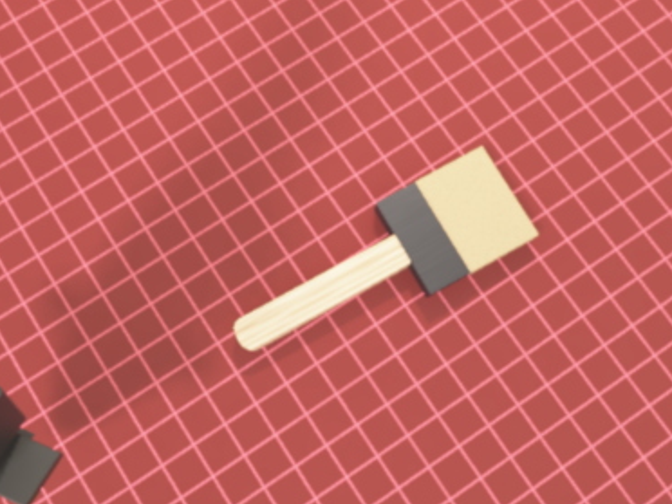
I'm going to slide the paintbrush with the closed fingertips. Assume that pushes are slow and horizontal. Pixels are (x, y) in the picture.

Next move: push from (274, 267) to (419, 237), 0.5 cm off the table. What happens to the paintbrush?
It slides along with almost no turn.
